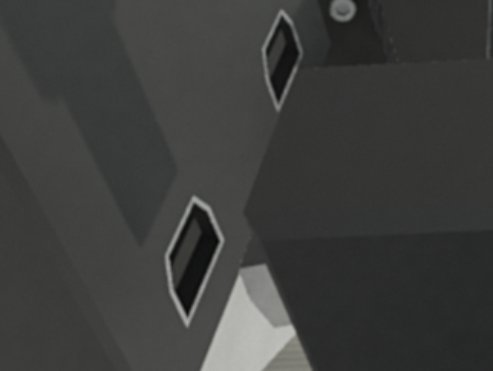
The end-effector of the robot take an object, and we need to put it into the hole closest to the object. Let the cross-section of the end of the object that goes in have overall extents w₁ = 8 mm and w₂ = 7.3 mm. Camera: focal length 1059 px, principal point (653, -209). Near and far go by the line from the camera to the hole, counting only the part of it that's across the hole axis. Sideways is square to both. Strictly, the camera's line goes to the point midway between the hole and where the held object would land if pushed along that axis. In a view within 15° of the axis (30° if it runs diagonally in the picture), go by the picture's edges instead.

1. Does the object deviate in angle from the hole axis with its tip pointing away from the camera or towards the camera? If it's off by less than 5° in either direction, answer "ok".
away

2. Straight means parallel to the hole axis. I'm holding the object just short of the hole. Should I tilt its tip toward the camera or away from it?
Toward the camera.

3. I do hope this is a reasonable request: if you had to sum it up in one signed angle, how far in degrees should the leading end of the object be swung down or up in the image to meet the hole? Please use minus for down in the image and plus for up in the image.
+7°

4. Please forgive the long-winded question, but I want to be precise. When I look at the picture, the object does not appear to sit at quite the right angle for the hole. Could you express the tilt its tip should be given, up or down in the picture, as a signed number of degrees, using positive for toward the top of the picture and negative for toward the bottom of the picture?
+7°

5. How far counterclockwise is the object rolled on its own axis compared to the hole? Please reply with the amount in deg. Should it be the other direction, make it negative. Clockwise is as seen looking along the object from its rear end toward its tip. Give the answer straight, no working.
1

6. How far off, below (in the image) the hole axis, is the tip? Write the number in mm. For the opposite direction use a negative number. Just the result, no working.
1

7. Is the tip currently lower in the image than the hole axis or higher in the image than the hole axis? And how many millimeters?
1 mm lower

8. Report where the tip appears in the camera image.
(266, 264)

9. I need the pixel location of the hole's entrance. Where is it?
(192, 254)

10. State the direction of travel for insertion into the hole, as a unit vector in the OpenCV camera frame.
[-1.00, 0.05, 0.06]

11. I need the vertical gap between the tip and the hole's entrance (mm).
8

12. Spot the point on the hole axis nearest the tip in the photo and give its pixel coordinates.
(271, 252)
